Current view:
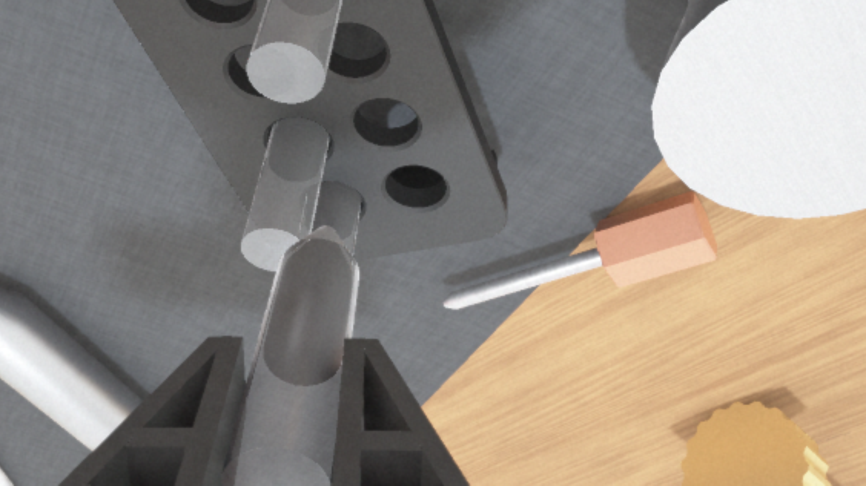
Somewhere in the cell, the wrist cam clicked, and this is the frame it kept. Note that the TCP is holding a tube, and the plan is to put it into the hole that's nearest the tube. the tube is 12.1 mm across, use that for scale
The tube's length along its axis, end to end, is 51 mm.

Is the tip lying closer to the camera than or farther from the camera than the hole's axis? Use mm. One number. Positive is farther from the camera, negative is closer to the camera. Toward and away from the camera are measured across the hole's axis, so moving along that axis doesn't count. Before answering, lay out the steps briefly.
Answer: Tip at (326, 233), hole at (351, 53)
Gap along the axis ≈ 40.0 mm
Pushed straight in, it lands at (355, 72)
Its miss has a component of 18.2 px farther from the camera
Scale that way ≈ 4.08 px/mm
Offset = 18.2 / 4.08 = 4.5 mm
=> 4.5

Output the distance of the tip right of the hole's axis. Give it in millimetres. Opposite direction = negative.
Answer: 1.3

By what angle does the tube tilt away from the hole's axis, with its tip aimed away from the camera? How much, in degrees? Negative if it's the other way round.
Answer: 17

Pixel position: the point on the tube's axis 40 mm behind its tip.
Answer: (290, 416)

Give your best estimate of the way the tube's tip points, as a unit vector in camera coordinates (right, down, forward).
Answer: [0.03, -0.38, 0.93]
